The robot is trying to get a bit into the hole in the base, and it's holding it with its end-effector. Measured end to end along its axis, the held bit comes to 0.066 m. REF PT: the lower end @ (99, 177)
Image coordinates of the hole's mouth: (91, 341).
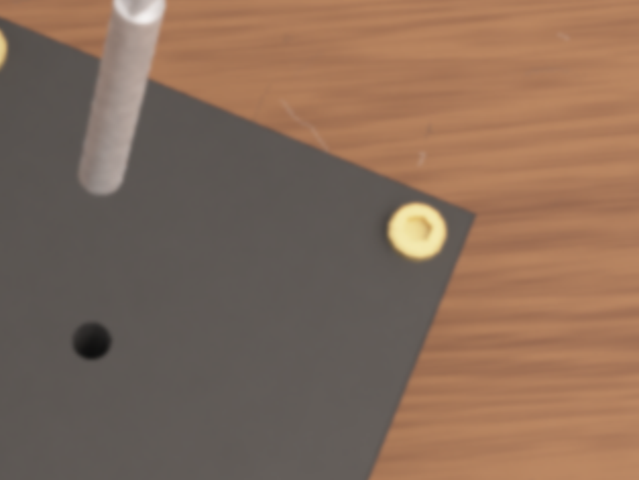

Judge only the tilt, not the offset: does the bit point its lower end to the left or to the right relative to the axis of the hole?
Left

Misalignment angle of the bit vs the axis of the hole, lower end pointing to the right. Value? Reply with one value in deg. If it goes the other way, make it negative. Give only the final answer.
-6

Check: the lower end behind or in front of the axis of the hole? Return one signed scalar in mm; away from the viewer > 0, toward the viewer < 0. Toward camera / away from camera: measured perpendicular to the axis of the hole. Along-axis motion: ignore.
2

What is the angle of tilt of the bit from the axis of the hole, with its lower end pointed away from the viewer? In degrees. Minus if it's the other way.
-5

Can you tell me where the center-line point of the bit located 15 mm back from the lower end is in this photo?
(118, 94)

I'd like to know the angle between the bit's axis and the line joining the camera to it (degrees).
28

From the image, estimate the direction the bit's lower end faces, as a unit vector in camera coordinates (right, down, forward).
[-0.14, 0.47, 0.87]

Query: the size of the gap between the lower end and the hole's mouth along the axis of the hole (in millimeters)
41

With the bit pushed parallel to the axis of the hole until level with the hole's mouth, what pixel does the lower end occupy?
(97, 322)

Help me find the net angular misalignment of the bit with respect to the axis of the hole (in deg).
7
